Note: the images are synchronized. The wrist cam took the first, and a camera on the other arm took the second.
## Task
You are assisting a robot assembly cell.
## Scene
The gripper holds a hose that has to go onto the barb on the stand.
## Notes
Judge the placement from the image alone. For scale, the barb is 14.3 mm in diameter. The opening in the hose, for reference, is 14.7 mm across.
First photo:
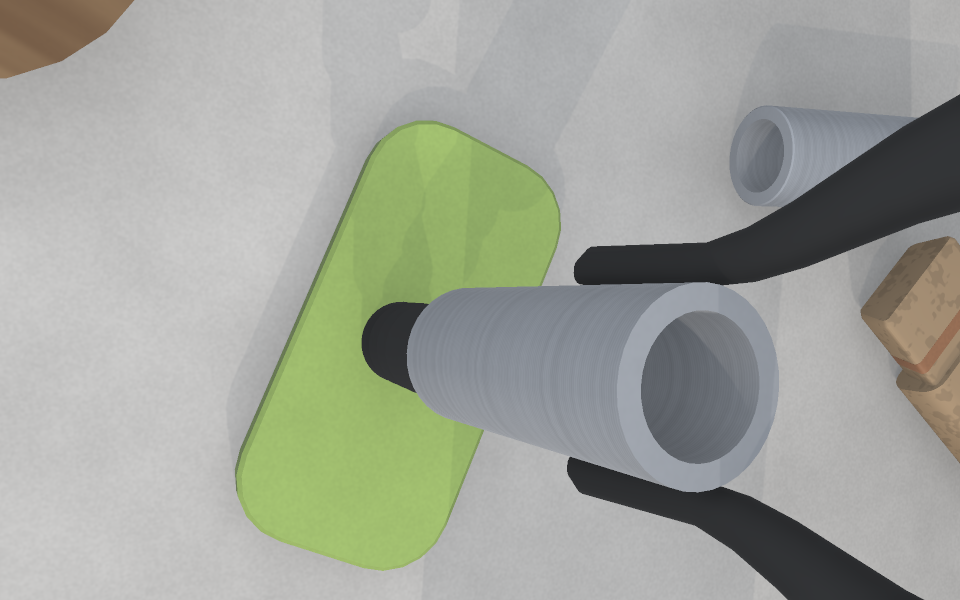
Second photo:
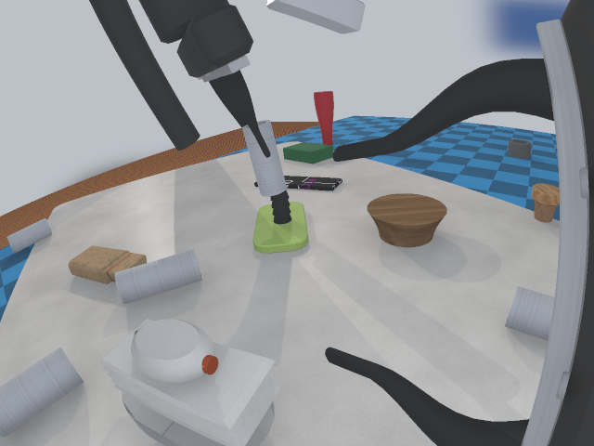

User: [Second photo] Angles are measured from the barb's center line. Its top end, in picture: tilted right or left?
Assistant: left
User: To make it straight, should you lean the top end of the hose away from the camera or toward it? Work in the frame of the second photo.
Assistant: away
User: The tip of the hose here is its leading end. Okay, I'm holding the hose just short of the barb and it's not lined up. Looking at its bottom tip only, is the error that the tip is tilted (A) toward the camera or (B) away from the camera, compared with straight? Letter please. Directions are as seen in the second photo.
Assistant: B
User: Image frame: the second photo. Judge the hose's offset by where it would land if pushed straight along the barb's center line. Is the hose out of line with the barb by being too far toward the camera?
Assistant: Yes
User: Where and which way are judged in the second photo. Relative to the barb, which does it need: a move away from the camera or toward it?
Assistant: away
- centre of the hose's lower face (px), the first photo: (468, 354)
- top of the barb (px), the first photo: (440, 351)
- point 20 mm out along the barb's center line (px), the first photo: (486, 363)
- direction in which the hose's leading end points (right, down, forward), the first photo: [-0.45, 0.00, 0.89]
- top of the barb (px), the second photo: (278, 191)
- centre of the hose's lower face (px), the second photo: (273, 190)
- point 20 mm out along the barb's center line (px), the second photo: (275, 165)
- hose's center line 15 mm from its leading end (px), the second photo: (268, 172)
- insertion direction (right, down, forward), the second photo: [0.11, 0.90, 0.43]
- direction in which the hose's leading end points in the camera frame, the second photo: [0.21, 0.85, 0.48]
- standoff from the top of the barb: 1 mm
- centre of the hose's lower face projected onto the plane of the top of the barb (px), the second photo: (273, 192)
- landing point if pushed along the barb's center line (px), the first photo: (465, 353)
